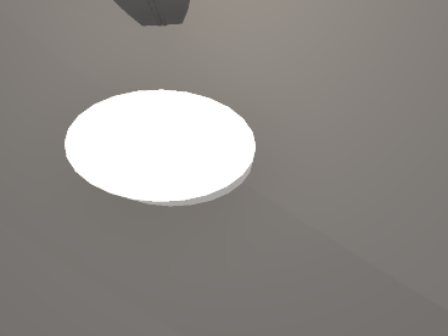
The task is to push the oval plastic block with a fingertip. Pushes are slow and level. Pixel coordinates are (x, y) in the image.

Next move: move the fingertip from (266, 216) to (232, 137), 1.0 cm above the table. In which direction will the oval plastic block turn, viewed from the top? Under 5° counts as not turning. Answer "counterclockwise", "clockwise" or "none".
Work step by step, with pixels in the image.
In the image, it goes mostly up.
The center of mass is at (166, 151).
The push's line passes right of the center of mass.
Pushing up, right of the center of mass, turns it counterclockwise.
Answer: counterclockwise
